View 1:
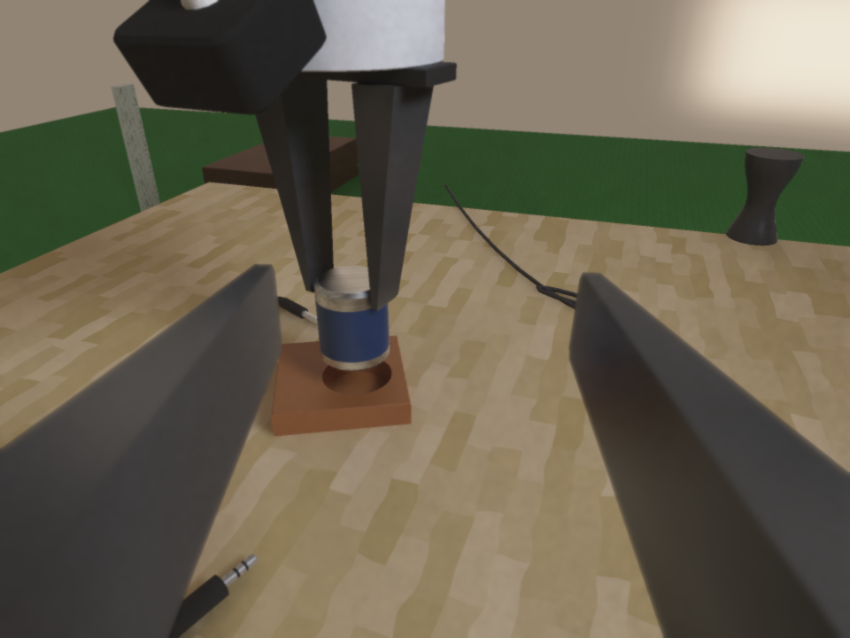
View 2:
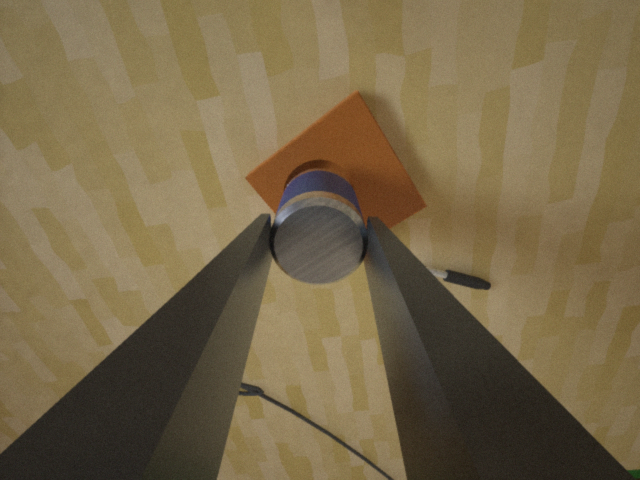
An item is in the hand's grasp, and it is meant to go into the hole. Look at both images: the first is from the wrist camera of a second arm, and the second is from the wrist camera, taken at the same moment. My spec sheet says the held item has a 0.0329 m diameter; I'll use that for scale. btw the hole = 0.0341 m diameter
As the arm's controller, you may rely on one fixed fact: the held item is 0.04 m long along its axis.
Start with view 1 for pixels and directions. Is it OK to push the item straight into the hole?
Yes. It's lined up and straight, so guide it straight in.
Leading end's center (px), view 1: [355, 354]
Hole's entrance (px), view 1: [357, 374]
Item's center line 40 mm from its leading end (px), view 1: [350, 278]
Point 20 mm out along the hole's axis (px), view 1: [354, 338]
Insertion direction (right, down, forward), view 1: [0.00, 0.88, 0.48]
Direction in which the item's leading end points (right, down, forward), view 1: [0.00, 0.87, 0.48]
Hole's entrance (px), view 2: [319, 195]
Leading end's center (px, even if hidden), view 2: [319, 204]
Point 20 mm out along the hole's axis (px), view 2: [318, 211]
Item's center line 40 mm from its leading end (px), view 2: [318, 247]
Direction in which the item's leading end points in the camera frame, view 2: [0.02, -0.46, 0.89]
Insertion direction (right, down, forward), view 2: [0.01, -0.46, 0.89]
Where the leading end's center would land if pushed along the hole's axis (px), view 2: [319, 195]
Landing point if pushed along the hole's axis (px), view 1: [356, 373]
